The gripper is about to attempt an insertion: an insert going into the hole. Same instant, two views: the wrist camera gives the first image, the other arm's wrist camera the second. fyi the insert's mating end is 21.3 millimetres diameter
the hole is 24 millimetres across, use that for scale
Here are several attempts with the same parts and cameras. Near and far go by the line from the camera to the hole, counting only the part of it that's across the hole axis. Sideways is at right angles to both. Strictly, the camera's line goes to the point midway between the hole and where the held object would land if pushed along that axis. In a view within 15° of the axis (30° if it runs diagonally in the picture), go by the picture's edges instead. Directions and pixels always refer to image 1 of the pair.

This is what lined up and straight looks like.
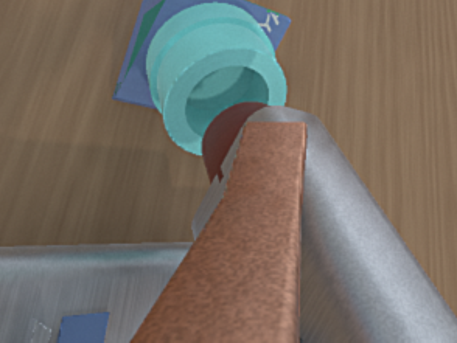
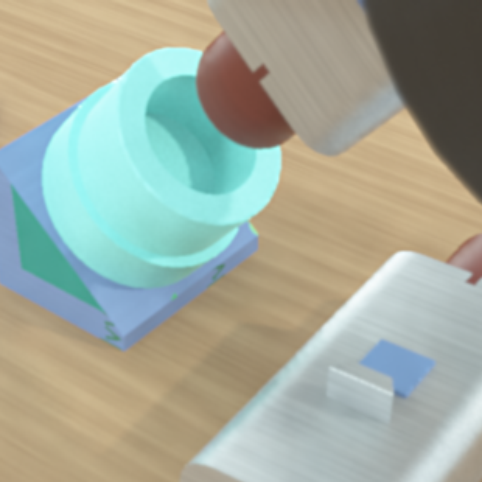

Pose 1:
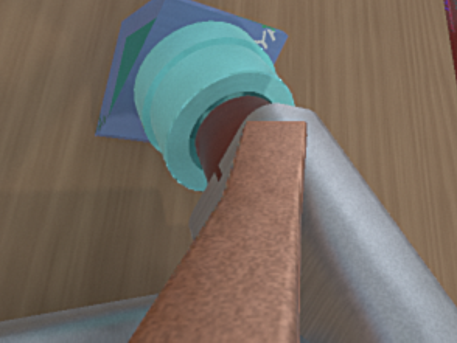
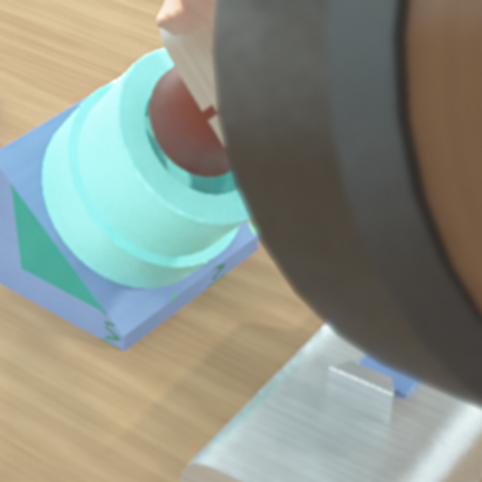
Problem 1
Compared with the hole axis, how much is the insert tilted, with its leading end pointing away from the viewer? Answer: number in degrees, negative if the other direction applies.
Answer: -2
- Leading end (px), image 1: (236, 129)

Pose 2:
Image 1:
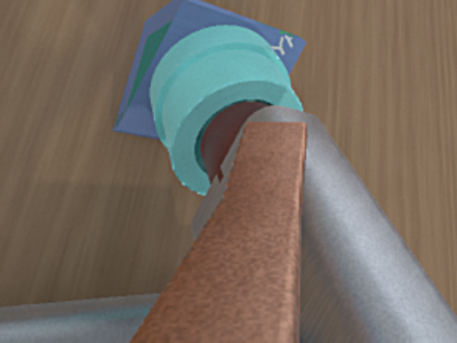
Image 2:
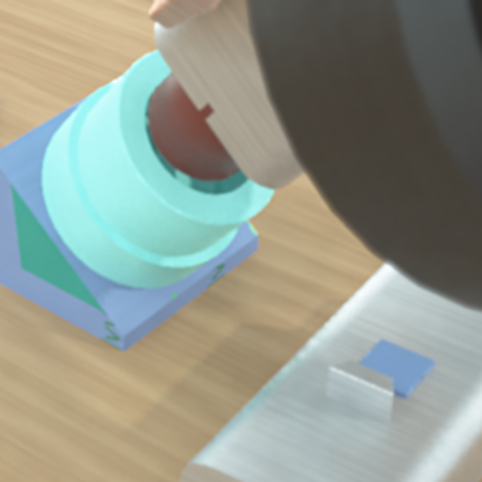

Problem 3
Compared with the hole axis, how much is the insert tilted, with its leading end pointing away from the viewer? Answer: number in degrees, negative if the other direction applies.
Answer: 0
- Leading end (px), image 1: (241, 136)

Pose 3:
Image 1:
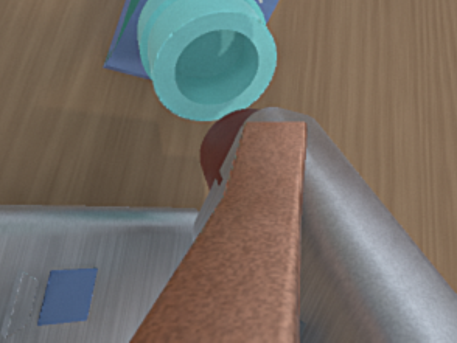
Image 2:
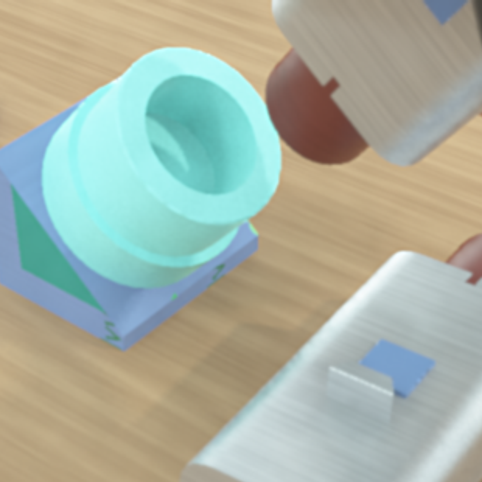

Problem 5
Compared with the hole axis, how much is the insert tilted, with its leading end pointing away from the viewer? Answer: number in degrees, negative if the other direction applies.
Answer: +4
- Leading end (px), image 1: (240, 144)
